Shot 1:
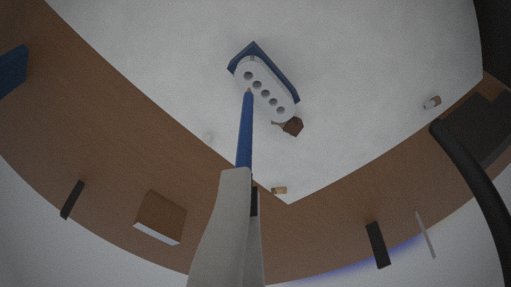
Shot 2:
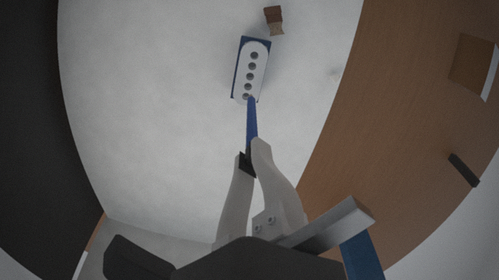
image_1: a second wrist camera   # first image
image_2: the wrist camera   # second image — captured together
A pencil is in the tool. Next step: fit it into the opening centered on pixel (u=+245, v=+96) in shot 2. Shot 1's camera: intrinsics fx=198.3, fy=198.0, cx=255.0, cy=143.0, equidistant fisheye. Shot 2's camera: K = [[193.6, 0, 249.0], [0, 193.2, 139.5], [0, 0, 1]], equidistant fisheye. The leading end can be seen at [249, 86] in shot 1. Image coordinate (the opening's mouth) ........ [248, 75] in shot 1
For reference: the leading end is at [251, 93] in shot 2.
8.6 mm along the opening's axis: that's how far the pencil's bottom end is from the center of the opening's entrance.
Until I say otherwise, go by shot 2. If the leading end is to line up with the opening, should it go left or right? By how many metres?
left, 0.007 m

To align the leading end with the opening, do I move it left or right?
left

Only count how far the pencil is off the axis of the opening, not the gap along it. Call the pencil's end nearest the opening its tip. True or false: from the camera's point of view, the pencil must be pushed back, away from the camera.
True

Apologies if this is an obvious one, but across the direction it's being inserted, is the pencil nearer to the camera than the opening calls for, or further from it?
nearer
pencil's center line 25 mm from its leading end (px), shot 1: [248, 96]
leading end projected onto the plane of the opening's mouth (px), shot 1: [249, 83]
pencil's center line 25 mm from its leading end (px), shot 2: [251, 100]
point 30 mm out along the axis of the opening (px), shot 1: [247, 86]
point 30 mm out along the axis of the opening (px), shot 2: [245, 104]
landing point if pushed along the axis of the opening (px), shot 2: [251, 91]

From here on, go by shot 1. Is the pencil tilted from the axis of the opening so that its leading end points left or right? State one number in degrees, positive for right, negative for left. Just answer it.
0
